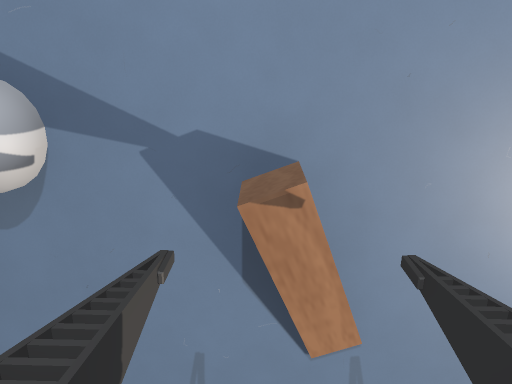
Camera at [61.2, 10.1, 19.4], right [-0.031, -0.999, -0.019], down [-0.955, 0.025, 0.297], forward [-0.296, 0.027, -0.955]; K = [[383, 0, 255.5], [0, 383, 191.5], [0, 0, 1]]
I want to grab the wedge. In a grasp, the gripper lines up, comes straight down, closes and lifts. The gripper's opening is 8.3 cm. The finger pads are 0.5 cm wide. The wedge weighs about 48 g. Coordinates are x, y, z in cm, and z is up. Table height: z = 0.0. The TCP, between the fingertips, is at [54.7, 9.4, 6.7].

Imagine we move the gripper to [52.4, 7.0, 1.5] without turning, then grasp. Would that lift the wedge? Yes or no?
Yes

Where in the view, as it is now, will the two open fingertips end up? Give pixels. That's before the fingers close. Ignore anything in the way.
[246, 249] and [409, 252]

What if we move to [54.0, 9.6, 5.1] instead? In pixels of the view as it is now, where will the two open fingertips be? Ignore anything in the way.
[179, 254] and [380, 258]
